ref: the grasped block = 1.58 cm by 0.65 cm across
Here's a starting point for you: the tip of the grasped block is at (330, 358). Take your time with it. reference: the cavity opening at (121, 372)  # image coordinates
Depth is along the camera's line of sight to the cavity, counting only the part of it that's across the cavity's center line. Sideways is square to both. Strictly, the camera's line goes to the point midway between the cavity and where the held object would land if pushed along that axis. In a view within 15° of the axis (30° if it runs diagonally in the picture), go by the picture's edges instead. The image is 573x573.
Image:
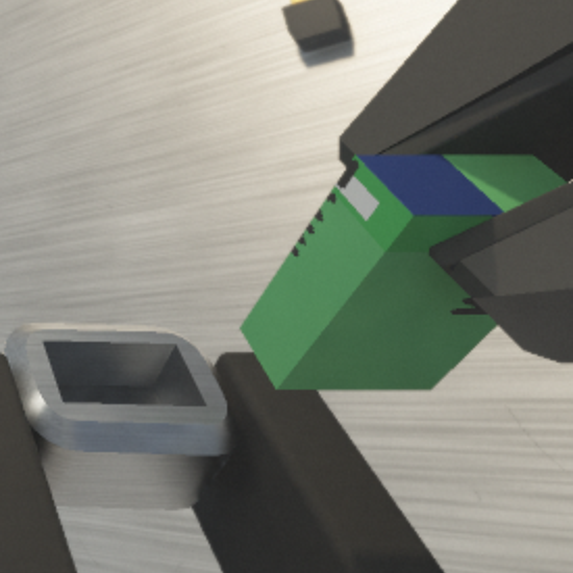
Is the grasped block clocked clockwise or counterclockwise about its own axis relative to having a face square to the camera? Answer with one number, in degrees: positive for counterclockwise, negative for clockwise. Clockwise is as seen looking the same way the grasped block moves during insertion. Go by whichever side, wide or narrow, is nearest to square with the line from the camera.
-33
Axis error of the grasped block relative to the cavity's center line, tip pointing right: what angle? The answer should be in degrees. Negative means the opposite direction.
-1
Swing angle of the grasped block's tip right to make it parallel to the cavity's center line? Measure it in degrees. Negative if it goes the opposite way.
1
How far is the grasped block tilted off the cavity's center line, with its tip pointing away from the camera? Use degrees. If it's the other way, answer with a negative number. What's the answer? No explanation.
1
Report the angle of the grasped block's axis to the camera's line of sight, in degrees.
44 deg
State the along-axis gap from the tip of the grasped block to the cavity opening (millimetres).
11.5 mm
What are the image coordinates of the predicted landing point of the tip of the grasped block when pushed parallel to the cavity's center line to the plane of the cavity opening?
(288, 414)
